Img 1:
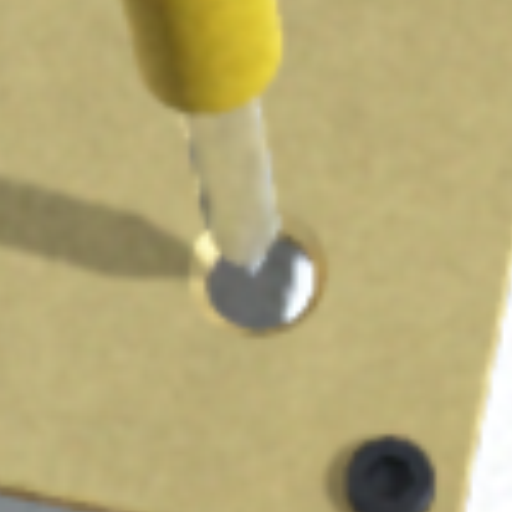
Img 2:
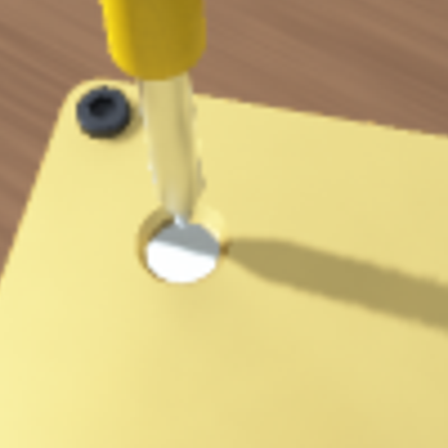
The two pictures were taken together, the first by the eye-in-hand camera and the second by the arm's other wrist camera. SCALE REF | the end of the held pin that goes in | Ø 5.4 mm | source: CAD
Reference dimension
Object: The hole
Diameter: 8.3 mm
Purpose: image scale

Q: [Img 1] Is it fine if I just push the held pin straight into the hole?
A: Yes. It's lined up and straight, so guide it straight in.
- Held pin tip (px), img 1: [251, 270]
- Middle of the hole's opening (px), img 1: [257, 271]
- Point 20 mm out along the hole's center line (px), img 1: [235, 152]
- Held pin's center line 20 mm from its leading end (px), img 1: [227, 149]
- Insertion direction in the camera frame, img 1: [0.06, 0.59, 0.81]
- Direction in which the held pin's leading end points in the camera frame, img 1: [0.06, 0.59, 0.81]
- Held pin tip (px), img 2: [184, 225]
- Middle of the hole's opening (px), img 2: [182, 242]
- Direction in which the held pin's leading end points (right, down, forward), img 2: [0.06, 0.71, 0.71]
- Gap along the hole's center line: 2 mm
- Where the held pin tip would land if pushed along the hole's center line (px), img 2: [185, 235]
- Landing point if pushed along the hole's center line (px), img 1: [253, 281]
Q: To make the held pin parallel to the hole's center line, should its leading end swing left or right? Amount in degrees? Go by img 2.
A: 0.0°
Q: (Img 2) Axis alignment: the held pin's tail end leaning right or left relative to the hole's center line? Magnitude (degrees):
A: 0.0°
